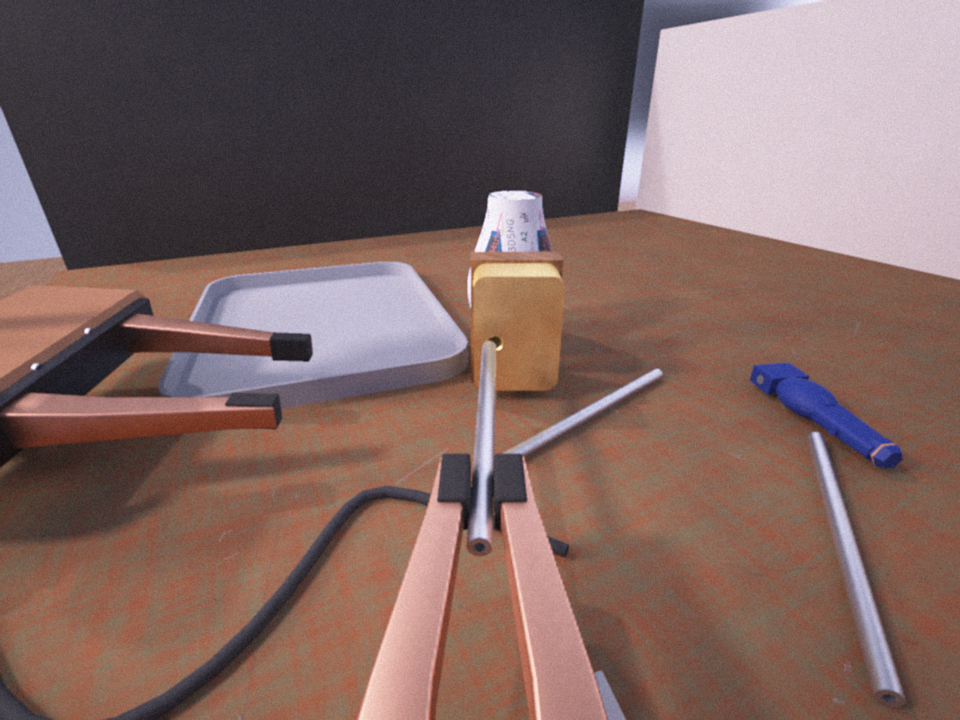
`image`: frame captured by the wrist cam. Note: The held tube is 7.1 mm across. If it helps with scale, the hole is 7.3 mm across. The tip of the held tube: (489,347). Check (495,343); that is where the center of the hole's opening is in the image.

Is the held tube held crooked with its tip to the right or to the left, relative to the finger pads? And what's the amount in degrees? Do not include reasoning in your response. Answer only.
Right, 2 degrees

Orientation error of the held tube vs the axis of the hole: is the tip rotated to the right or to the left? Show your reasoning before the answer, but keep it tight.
Tip at (489,347)
50 mm back along its center line: (486,396)
If it were straight, that would be at (490,399)
The difference has a component of 3.8 px to the left
At about 2.39 px/mm, that's 3.8 / 2.39 = 1.6 mm
Its tail end leans asin(1.6 / 50) = 2° that way, so its tip points to the right
Final answer: Right

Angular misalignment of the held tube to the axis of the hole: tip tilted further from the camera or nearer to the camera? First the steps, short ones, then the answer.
Tip at (489,347)
50 mm back along its center line: (486,396)
If it were straight, that would be at (490,399)
The difference has a component of 3.1 px nearer to the camera
At about 2.04 px/mm, that's 3.1 / 2.04 = 1.5 mm
Its tail end leans asin(1.5 / 50) = 2° that way, so its tip points further from the camera
Final answer: Further

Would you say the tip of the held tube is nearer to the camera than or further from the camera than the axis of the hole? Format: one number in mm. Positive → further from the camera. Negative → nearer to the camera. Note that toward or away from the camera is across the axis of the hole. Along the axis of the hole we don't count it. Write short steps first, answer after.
Tip at (489,347), hole at (495,343)
Gap along the axis ≈ 11.4 mm
Pushed straight in, it lands at (489,337)
Its miss has a component of 5.5 px nearer to the camera
Scale that way ≈ 1.7 px/mm
Offset = 5.5 / 1.7 = 3.2 mm
Final answer: -3.2

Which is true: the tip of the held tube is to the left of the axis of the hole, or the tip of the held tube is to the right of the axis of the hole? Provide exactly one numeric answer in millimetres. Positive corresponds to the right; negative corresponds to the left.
-3.1

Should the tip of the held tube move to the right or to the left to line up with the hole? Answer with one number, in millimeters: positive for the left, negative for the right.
-3.1
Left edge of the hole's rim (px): (488,343)
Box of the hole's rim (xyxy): [488, 337, 501, 349]
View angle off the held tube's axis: 24 degrees
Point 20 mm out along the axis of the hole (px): (496,360)
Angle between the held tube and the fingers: 5 degrees
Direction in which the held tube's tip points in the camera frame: [0.03, -0.43, 0.90]
